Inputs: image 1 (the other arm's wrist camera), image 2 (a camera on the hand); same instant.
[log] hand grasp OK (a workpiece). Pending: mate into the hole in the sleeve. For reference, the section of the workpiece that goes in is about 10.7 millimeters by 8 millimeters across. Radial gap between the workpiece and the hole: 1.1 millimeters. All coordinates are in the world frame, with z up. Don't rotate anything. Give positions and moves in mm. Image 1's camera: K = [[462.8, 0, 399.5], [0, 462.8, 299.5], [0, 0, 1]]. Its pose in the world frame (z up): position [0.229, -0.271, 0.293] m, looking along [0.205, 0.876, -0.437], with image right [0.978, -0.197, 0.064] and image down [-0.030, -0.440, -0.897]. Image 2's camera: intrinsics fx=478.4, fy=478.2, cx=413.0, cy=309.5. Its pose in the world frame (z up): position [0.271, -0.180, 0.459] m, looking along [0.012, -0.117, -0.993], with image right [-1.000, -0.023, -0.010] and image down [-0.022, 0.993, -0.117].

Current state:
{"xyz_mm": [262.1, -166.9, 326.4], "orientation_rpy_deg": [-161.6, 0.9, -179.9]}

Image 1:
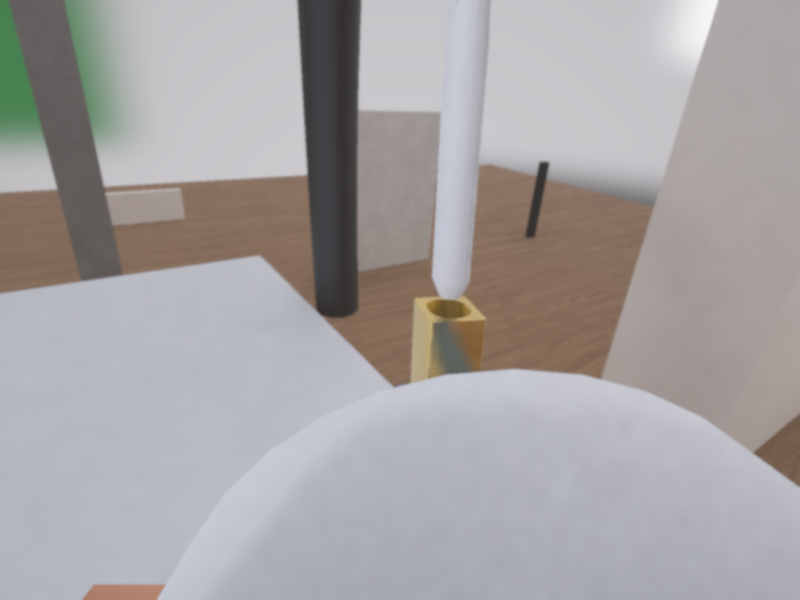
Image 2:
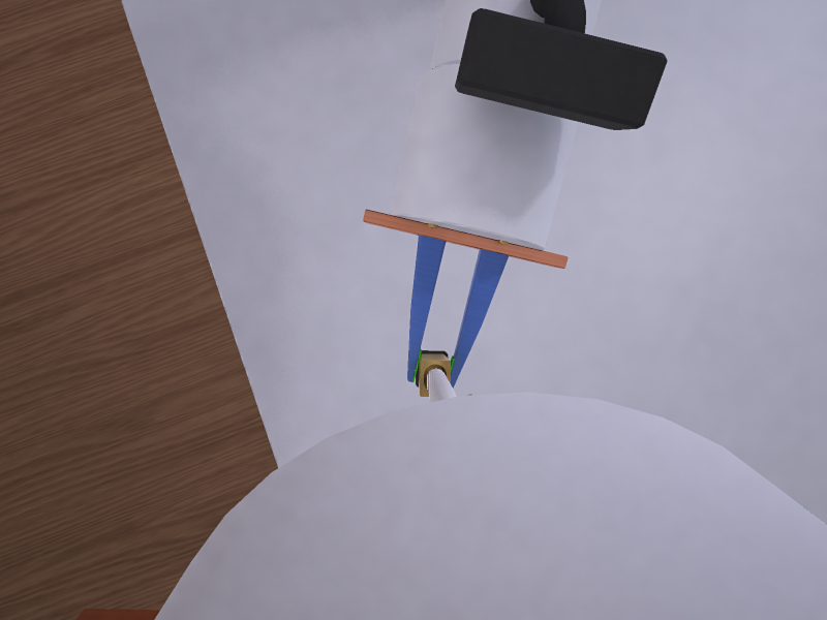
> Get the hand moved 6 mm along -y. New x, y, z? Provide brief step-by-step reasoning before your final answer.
Now at [262.1, -166.9, 326.4]
Move by [0.0, -6.0, 0.0]
x: 262.1 + 0.0 = 262.1
y: -166.9 - 6.0 = -172.9
z: 326.4 + 0.0 = 326.4
So: [262.1, -172.9, 326.4]

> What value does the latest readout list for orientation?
[-161.6, 0.9, -179.9]

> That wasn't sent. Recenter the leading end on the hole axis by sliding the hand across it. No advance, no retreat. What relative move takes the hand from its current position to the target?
[0.0, 0.0, 0.0]
